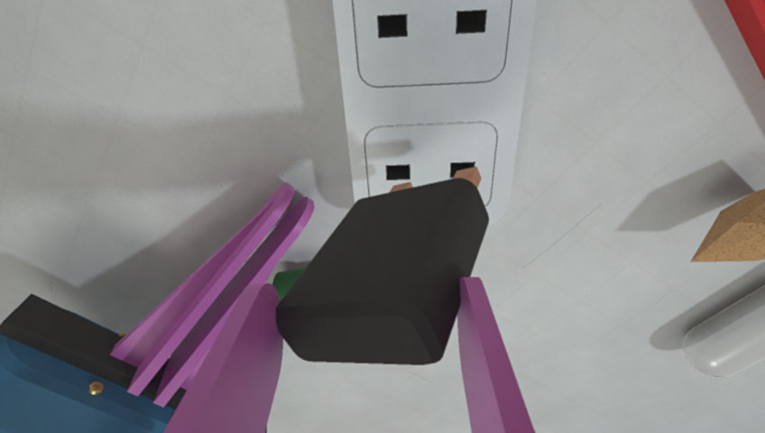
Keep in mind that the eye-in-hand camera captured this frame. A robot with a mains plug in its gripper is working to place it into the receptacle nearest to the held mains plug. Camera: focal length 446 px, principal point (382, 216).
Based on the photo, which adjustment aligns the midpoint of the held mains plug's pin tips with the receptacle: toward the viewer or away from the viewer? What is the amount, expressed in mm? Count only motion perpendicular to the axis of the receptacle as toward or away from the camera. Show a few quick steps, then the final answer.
Tip at (435, 181), receptacle at (430, 171)
Gap along the axis ≈ 16.8 mm
Pushed straight in, it lands at (431, 155)
Its miss has a component of 15.8 px toward the viewer
Scale that way ≈ 2.57 px/mm
Offset = 15.8 / 2.57 = 6.1 mm
So: away, 6.1 mm
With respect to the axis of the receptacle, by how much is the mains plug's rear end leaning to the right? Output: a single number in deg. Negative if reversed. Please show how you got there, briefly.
Tip at (435, 181)
50 mm back along its center line: (371, 296)
If it were straight, that would be at (455, 303)
The difference has a component of 82.3 px to the left
At about 4.56 px/mm, that's 82.3 / 4.56 = 18.0 mm
Its rear end leans asin(18.0 / 50) = 21° that way, so its tip points to the right
So: -21
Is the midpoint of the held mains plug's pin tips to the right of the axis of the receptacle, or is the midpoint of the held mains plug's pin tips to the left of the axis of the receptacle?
right
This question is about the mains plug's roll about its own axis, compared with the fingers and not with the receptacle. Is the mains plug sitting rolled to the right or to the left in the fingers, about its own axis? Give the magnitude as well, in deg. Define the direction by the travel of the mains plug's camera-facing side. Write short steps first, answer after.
Across its tip, its midline runs from (433, 175) to (438, 186)
Square in the fingers, that would run from (436, 175) to (435, 186)
So it's rolled about 24° to the left
So: left, 24°
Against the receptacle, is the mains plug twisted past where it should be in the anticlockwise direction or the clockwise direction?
anticlockwise
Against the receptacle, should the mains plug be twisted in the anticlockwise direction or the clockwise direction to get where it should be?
clockwise
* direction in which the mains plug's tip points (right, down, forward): [0.37, -0.57, 0.73]
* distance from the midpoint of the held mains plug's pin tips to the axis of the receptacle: 6.3 mm
